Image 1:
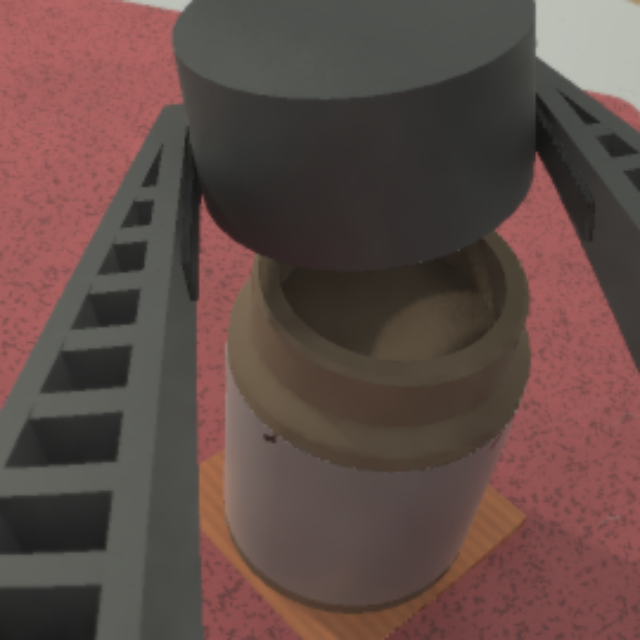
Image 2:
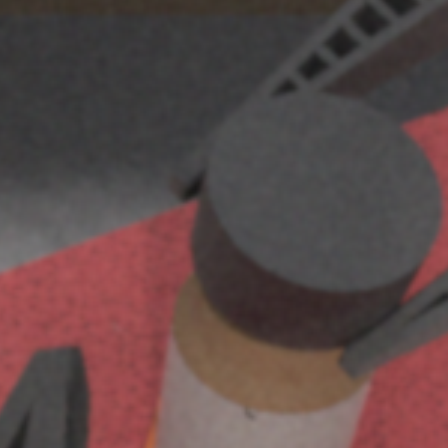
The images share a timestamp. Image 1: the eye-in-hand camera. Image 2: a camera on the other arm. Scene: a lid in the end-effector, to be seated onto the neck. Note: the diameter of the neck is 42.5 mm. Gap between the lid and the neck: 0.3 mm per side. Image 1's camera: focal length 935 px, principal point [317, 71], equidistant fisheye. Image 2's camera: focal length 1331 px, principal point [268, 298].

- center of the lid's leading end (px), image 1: [367, 165]
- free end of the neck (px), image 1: [393, 272]
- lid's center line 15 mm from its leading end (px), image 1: [358, 73]
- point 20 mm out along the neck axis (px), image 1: [412, 169]
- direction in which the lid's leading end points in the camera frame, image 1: [0.10, 0.88, 0.46]
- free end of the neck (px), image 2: [287, 280]
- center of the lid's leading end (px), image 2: [300, 253]
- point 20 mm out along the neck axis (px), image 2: [302, 217]
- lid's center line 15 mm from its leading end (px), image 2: [316, 213]
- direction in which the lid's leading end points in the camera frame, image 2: [-0.19, 0.50, 0.84]
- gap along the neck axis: 16.6 mm
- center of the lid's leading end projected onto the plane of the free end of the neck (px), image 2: [288, 304]
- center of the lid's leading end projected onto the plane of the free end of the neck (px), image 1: [355, 250]
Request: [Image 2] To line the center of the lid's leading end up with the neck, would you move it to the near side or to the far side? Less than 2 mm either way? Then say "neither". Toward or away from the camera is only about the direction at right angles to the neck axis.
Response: far side
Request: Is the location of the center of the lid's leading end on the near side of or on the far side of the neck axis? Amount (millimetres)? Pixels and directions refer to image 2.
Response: near side, 7.2 mm
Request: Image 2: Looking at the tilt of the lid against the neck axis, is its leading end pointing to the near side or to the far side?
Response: far side
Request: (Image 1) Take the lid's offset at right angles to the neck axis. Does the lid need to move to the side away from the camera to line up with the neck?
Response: No
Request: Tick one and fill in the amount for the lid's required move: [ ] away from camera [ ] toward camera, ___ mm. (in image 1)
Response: Toward camera, 3.6 mm
